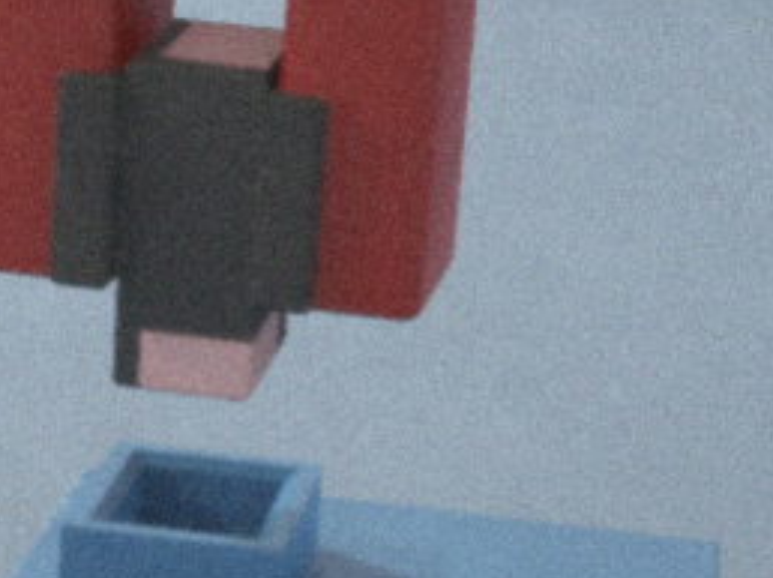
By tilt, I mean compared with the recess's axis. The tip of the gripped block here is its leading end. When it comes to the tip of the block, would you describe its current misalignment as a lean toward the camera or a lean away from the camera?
Away
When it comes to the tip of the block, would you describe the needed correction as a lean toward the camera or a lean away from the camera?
Toward
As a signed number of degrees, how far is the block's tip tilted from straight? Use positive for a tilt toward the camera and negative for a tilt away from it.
-3.6°
